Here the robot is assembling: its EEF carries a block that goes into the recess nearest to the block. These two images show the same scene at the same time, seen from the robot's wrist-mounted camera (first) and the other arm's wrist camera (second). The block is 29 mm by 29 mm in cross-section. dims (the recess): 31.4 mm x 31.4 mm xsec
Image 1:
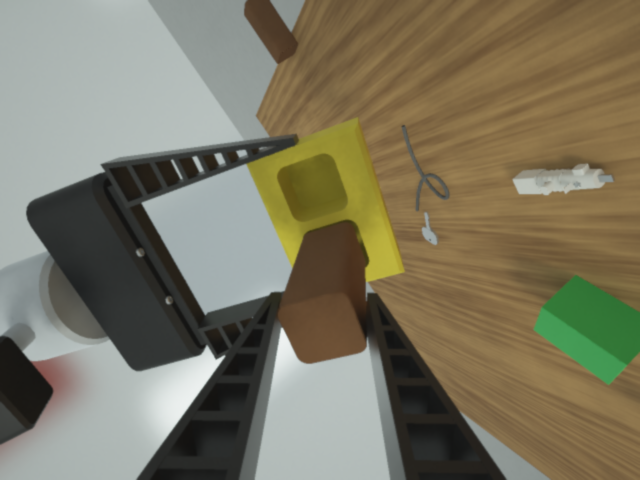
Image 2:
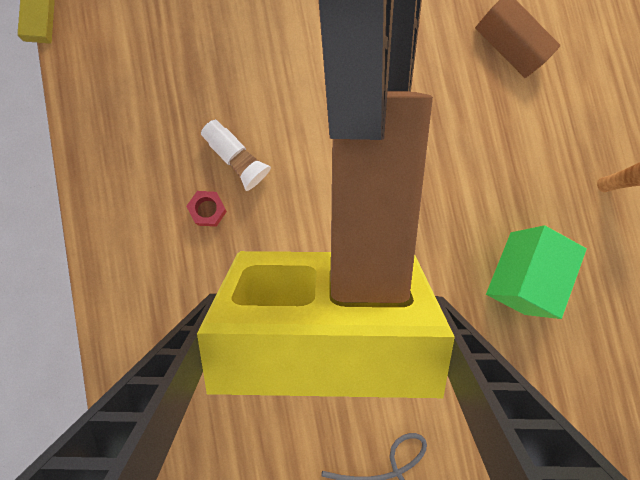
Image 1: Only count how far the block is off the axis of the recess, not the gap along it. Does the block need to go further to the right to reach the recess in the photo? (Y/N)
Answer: Y

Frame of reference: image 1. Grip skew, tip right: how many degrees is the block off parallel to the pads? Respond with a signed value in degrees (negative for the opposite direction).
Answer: 5

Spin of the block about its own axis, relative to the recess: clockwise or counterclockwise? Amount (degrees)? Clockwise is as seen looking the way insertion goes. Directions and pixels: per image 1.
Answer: 0°

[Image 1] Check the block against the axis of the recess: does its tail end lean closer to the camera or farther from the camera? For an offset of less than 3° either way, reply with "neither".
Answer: neither

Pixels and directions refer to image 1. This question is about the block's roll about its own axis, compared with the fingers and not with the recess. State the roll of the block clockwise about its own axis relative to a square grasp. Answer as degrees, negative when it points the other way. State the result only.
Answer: -20

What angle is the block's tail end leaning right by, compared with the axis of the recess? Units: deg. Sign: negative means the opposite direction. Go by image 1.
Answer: 0

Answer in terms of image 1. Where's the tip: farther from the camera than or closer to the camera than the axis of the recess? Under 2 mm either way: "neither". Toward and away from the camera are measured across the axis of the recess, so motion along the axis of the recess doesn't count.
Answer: neither
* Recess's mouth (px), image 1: (336, 250)
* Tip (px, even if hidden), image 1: (334, 250)
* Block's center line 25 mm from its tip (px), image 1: (330, 273)
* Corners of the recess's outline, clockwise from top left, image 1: (299, 233), (354, 216), (372, 266), (319, 281)
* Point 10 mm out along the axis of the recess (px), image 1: (335, 258)
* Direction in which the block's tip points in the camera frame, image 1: [0.10, -0.41, 0.91]
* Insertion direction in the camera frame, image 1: [0.10, -0.41, 0.91]
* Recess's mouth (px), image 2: (368, 284)
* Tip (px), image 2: (367, 282)
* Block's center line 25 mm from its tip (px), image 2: (371, 223)
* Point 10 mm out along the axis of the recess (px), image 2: (370, 262)
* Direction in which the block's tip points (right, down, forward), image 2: [0.00, 0.91, 0.41]
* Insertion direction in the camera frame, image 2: [0.00, 0.91, 0.41]
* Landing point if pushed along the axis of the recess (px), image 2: (367, 285)
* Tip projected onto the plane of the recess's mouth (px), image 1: (334, 249)

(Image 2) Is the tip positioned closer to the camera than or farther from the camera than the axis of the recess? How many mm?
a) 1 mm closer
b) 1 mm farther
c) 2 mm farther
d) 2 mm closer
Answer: a

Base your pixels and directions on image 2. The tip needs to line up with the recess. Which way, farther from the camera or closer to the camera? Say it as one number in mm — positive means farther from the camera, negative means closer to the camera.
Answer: 1
